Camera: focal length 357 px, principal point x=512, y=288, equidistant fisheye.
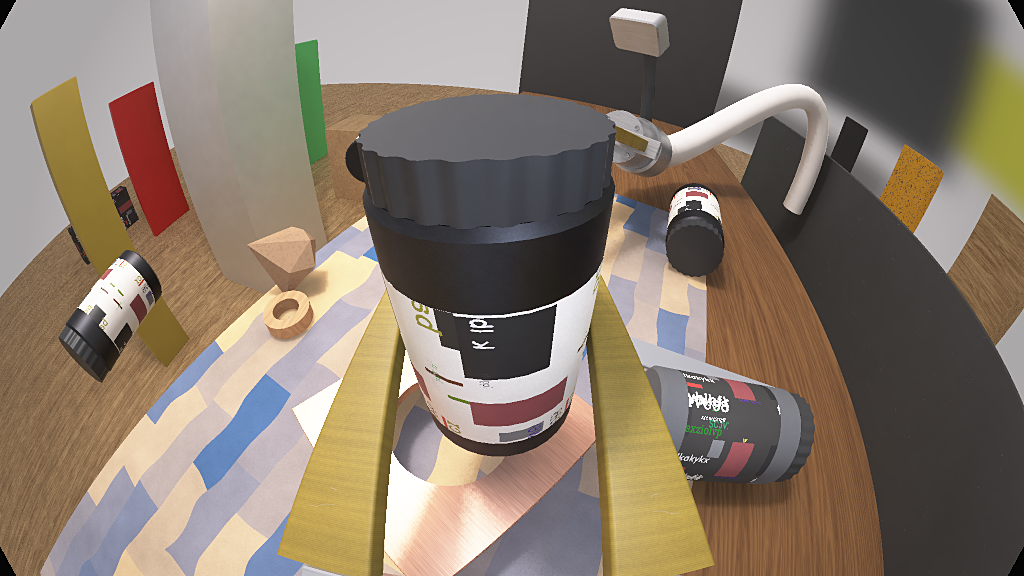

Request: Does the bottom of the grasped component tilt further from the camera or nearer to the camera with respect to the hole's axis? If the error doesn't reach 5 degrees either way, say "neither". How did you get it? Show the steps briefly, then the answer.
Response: Bottom at x=499, y=392
50 mm back along its center line: x=494, y=305
If it were straight, that would be at x=510, y=308
The difference has a component of 3.1 px further from the camera
At about 2.36 px/mm, that's 3.1 / 2.36 = 1.3 mm
Its rear end leans asin(1.3 / 50) = 1° that way, so its bottom points nearer to the camera
=> neither
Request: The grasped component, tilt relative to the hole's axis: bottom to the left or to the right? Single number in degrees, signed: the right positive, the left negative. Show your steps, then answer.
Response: Bottom at x=499, y=392
50 mm back along its center line: x=494, y=305
If it were straight, that would be at x=510, y=308
The difference has a component of 16.3 px to the left
At about 3.26 px/mm, that's 16.3 / 3.26 = 5.0 mm
Its rear end leans asin(5.0 / 50) = 6° that way, so its bottom points to the right
=> 6
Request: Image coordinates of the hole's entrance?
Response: x=449, y=426
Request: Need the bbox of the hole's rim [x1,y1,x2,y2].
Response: [387, 374, 512, 485]
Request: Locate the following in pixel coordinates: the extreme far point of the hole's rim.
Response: x=452, y=374
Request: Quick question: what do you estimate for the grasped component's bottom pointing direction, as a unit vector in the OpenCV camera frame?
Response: [0.01, 0.75, 0.66]
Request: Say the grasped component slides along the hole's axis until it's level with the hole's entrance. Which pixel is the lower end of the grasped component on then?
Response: x=494, y=426
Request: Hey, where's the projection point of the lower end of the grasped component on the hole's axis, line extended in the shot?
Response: x=445, y=391
